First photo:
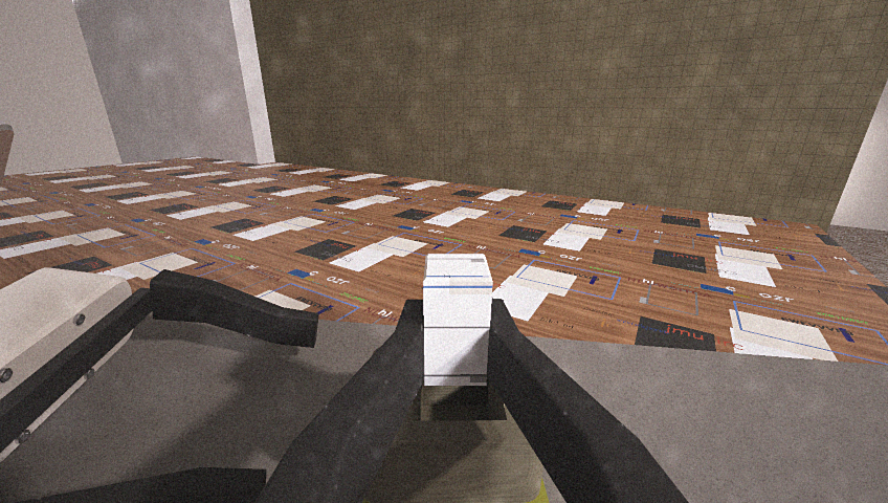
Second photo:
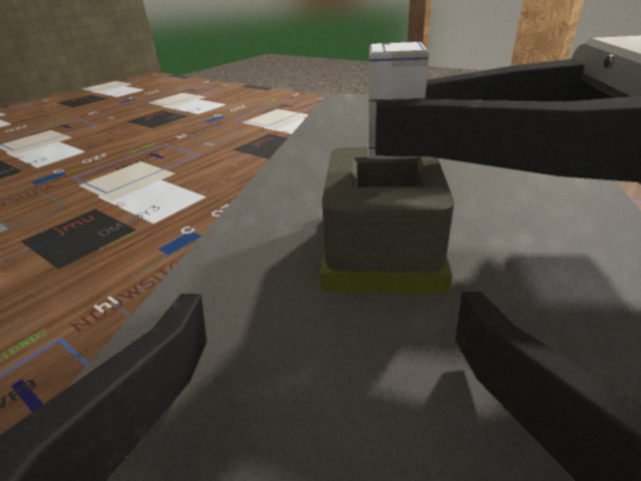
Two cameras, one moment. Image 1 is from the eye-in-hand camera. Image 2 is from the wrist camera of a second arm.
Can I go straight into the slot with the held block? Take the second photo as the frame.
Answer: Yes. It's lined up and straight, so push it straight in.
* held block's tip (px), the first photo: (454, 367)
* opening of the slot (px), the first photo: (457, 387)
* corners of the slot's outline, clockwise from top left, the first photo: (421, 363), (489, 362), (500, 415), (417, 416)
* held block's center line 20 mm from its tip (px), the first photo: (455, 321)
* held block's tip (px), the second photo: (392, 150)
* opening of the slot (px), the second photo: (388, 170)
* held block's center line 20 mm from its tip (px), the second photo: (394, 103)
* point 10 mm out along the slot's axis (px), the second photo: (389, 149)
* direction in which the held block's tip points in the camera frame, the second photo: [0.05, 0.84, 0.55]
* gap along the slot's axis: 1.03 cm
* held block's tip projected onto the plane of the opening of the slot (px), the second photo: (391, 172)
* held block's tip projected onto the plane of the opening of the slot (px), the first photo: (453, 389)
